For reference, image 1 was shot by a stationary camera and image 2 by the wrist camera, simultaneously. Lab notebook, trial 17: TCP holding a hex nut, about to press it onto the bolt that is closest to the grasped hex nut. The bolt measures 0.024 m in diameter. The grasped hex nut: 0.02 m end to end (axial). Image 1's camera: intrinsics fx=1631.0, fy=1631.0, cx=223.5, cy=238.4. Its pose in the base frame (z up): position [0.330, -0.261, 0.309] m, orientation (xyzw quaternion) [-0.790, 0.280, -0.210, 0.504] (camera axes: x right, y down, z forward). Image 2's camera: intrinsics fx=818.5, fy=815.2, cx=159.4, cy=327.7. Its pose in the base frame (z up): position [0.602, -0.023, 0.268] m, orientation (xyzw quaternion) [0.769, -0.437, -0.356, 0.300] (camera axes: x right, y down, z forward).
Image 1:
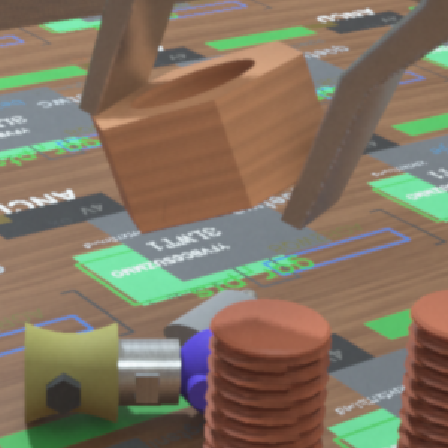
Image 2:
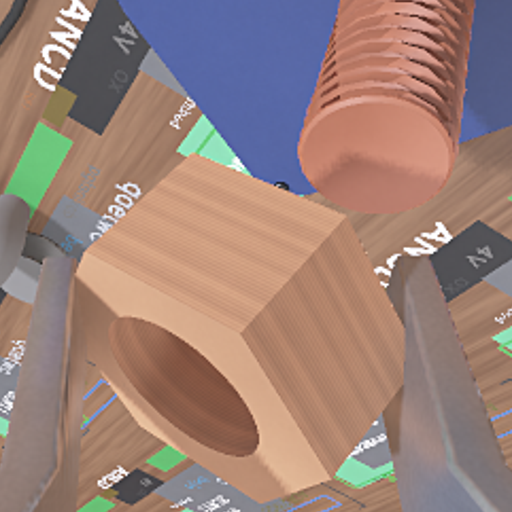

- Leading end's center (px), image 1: (229, 185)
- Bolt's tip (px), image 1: (271, 323)
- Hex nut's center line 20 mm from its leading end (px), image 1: (193, 85)
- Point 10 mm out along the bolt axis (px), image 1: (274, 276)
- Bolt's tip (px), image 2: (373, 161)
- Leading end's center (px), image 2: (273, 286)
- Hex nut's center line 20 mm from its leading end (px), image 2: (182, 386)
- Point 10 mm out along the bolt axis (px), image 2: (364, 206)
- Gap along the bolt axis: 27 mm
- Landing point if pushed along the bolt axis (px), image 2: (309, 157)
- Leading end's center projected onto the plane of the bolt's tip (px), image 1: (222, 314)

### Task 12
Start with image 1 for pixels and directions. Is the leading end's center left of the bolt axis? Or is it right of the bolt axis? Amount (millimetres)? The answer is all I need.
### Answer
Left, 10 mm

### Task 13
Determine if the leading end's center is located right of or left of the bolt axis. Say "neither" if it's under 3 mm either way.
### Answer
Left

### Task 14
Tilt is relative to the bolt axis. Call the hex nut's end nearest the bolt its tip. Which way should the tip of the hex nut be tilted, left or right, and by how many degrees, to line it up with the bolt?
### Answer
Left, 22 degrees

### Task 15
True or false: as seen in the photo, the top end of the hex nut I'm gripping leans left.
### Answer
True

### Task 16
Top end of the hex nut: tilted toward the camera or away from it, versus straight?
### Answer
Away

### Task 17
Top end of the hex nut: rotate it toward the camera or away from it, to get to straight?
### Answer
Toward

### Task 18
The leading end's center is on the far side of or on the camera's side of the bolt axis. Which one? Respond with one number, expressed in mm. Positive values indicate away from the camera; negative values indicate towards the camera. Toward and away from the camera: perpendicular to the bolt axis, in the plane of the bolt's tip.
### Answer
2

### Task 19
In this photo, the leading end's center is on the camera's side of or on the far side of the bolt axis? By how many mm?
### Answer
Far side, 2 mm

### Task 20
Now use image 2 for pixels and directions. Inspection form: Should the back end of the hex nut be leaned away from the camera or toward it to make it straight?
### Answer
The back end should be leaned 4° toward the camera.
